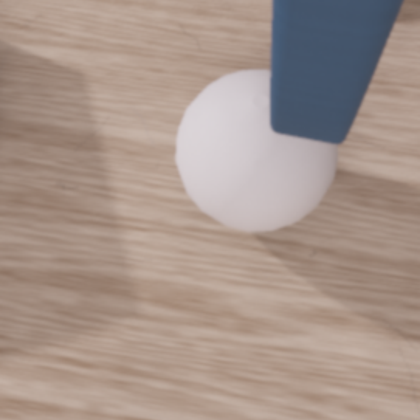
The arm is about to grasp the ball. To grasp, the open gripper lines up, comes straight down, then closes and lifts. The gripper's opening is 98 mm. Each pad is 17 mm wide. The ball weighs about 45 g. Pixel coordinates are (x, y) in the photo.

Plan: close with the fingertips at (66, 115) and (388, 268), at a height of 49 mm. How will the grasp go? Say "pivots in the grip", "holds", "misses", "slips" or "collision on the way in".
misses
